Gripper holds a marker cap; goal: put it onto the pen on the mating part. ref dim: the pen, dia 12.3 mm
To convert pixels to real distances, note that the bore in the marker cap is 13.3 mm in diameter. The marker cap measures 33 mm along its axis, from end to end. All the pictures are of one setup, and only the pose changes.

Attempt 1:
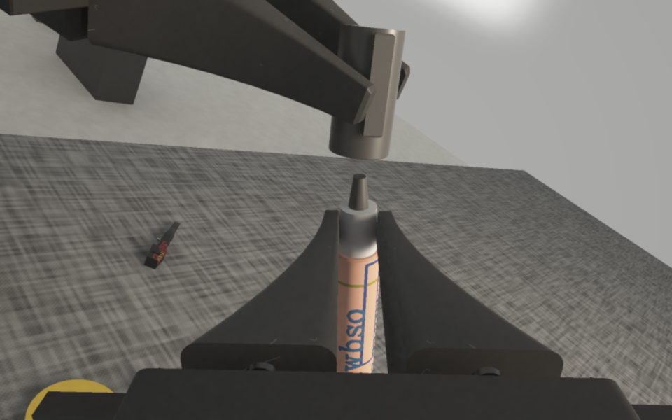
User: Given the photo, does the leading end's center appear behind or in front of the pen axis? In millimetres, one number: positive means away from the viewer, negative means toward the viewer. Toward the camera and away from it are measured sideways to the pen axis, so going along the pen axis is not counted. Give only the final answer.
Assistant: 1.7
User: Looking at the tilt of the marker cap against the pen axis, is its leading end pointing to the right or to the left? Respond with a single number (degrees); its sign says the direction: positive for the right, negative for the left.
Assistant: -4
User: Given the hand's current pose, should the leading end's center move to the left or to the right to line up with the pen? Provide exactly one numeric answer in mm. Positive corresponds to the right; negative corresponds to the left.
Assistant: 0.6

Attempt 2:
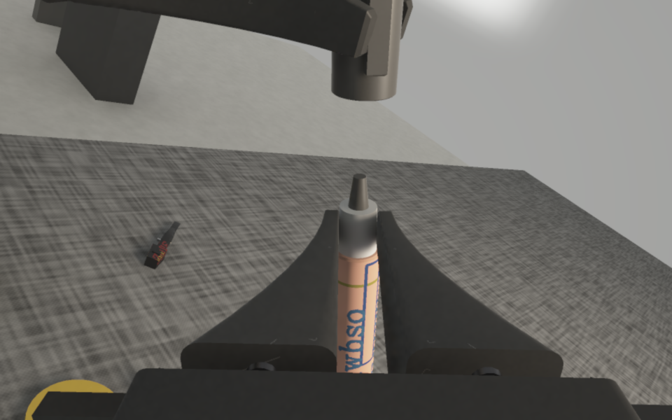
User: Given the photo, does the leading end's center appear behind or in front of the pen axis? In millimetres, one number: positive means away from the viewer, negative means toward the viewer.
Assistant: 0.0
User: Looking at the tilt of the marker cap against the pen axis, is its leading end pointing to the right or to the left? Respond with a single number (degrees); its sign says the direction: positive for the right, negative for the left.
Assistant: 0
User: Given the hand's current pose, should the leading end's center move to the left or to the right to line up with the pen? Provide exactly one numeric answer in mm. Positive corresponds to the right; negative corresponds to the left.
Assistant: 0.0

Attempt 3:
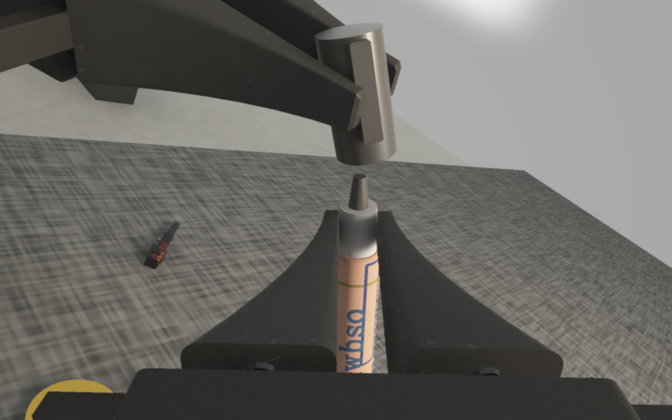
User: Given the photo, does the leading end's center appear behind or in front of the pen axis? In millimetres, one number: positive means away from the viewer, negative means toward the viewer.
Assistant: 0.8
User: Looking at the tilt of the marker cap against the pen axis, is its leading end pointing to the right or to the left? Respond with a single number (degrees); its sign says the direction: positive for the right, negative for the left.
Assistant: 11
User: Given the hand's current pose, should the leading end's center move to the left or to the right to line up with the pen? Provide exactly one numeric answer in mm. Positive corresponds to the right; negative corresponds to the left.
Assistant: -1.6

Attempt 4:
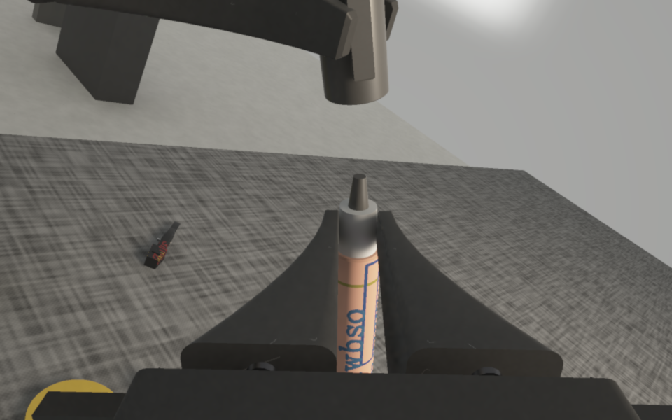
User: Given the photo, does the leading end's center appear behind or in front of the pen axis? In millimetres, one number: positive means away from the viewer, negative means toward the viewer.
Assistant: 0.8
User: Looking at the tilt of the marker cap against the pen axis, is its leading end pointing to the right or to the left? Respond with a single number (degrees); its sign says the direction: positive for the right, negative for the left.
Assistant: 7
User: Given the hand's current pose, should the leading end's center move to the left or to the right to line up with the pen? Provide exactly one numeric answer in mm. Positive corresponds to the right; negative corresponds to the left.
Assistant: 1.8

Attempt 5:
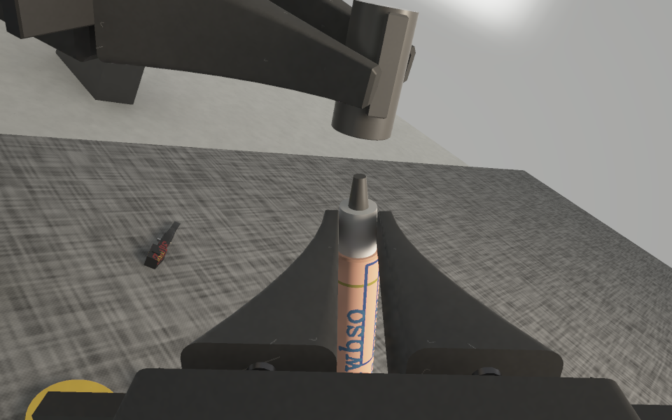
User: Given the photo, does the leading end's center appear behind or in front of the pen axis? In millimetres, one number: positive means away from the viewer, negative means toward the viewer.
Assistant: 4.2
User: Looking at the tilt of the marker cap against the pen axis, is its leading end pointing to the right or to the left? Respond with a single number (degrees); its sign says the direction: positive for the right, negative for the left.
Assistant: -9
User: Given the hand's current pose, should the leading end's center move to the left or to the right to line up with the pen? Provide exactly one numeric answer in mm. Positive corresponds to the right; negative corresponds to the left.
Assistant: 0.3

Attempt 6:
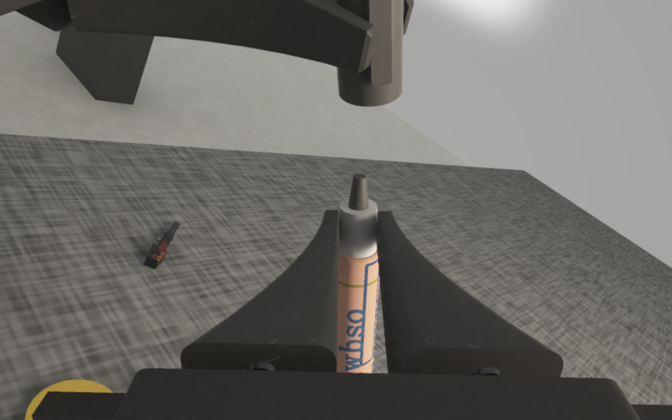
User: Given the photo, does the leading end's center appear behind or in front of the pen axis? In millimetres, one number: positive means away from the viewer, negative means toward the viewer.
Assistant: 3.4
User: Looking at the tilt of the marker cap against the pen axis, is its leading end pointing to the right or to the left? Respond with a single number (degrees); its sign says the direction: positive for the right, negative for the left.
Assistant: 4
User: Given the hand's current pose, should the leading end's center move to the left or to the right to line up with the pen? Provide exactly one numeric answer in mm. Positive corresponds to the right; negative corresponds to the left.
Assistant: -1.8
